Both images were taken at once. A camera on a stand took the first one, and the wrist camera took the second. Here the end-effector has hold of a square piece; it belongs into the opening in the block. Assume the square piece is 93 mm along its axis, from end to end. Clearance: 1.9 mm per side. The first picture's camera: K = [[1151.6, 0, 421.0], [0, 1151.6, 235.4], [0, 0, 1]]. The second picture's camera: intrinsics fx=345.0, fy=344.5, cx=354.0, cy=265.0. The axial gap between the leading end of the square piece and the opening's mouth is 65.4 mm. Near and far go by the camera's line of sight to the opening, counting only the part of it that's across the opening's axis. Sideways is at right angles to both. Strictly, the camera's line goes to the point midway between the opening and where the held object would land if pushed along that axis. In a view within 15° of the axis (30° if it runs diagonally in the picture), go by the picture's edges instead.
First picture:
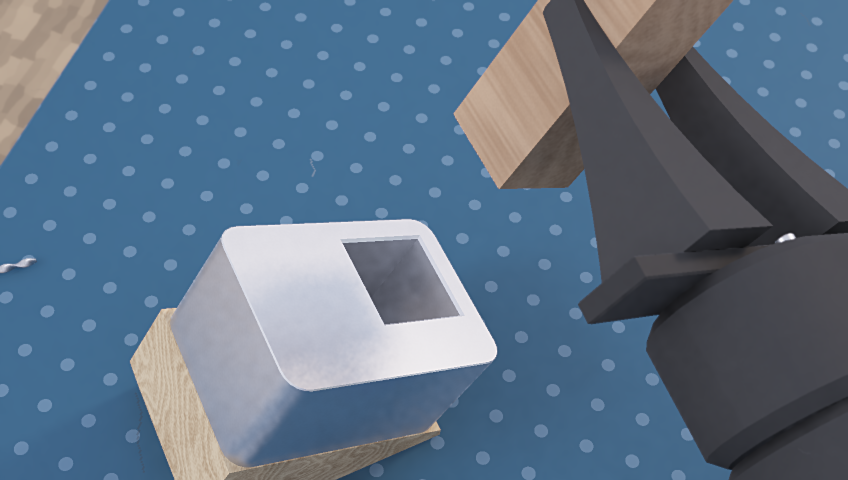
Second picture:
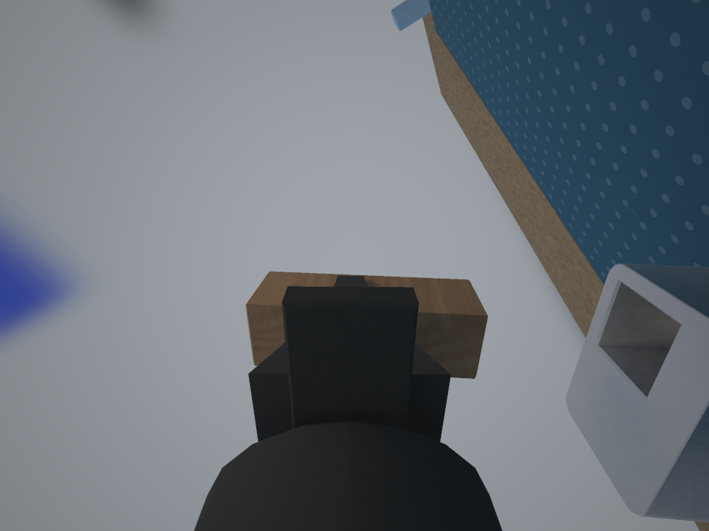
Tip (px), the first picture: (509, 152)
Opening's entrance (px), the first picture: (403, 277)
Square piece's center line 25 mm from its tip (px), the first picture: (555, 96)
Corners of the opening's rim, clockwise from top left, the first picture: (343, 241), (419, 237), (461, 313), (385, 322)
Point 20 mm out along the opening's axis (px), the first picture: (432, 241)
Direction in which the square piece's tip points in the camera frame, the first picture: [-0.49, 0.62, 0.61]
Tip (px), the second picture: (473, 326)
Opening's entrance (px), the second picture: (630, 336)
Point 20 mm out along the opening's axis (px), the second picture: (581, 333)
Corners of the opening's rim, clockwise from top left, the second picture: (619, 282), (678, 325), (644, 397), (596, 344)
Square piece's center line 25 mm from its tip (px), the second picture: (414, 323)
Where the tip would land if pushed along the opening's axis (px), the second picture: (633, 335)
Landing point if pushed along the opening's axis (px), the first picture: (406, 279)

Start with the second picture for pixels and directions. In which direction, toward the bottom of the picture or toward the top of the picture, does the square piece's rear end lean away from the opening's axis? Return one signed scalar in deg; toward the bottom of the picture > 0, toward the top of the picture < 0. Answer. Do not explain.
0

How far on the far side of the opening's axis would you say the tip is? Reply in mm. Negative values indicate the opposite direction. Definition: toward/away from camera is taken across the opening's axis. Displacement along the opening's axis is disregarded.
-1

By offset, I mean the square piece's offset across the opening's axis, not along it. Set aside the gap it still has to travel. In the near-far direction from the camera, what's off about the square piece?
It's too near the camera.

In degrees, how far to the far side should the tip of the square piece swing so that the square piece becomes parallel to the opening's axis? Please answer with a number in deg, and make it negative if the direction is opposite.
0
